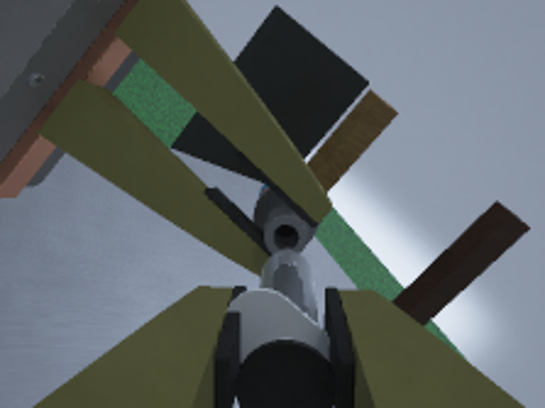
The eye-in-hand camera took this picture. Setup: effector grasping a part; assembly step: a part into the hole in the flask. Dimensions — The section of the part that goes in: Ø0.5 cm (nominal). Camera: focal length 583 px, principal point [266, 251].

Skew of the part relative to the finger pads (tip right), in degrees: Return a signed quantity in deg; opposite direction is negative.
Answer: 0

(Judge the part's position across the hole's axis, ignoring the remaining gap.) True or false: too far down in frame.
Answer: True

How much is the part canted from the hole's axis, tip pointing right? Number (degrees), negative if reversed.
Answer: 0

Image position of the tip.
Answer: [286, 254]

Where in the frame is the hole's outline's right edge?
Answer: [298, 237]

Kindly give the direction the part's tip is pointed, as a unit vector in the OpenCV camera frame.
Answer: [0.04, -0.25, 0.97]

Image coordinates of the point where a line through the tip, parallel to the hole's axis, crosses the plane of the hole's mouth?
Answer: [287, 245]
